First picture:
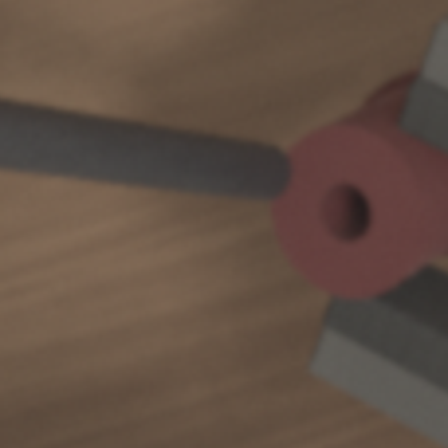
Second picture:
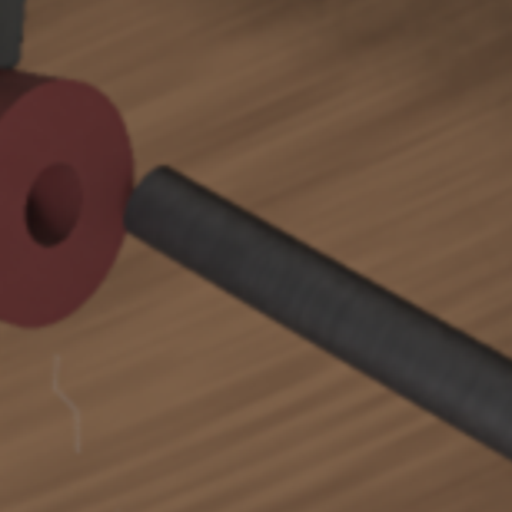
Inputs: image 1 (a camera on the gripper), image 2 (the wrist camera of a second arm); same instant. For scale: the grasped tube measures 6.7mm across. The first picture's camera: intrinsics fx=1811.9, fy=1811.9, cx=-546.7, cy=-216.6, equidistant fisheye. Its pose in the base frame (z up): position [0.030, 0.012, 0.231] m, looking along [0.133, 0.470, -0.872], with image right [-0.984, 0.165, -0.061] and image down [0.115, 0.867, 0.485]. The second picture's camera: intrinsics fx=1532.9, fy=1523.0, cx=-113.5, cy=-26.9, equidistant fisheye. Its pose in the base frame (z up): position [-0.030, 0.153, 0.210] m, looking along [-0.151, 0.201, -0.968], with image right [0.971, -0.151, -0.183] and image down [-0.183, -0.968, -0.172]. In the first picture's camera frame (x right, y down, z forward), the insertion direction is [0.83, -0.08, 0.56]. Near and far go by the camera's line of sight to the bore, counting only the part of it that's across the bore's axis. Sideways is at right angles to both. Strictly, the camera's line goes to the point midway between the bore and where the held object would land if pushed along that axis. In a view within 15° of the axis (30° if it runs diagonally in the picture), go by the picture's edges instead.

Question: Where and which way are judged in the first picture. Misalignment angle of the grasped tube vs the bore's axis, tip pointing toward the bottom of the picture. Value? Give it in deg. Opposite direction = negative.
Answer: 15

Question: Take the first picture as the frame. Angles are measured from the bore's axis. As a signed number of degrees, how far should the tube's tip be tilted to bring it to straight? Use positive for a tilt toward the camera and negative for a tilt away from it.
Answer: +10°

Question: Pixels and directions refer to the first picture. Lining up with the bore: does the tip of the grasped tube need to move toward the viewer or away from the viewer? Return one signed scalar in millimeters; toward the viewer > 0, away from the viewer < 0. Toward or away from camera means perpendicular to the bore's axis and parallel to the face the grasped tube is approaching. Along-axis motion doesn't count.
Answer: 6.7

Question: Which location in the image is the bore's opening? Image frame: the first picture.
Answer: (345, 212)

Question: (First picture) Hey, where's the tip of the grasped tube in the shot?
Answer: (266, 172)

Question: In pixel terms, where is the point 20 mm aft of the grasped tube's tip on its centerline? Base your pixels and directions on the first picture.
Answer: (181, 160)

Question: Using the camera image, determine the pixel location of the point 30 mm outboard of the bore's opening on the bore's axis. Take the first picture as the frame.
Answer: (207, 289)

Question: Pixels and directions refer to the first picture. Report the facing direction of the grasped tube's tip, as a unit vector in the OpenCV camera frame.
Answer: [0.80, 0.23, 0.56]

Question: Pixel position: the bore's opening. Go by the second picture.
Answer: (54, 205)

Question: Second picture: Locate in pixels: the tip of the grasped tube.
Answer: (148, 200)

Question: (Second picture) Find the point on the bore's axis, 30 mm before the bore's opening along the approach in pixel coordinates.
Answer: (381, 280)

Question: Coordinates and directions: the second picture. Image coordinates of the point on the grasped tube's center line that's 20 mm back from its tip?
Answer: (342, 312)

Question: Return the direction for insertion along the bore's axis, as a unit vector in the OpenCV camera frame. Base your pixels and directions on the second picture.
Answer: [-0.67, -0.08, 0.74]

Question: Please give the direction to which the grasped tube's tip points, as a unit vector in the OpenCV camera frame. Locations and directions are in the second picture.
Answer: [-0.68, -0.37, 0.63]

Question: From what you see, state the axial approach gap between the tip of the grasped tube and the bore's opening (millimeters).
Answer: 1.2

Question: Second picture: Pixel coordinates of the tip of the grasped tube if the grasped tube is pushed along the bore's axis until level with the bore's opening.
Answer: (138, 197)

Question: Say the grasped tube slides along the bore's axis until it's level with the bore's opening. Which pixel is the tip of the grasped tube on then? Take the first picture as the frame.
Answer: (272, 170)

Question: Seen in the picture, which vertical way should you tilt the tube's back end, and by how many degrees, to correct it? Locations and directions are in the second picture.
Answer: Up, 16°

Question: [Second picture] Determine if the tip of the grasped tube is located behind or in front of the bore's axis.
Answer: Behind

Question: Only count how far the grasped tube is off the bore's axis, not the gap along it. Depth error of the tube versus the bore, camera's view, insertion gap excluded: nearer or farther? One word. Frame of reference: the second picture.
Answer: farther
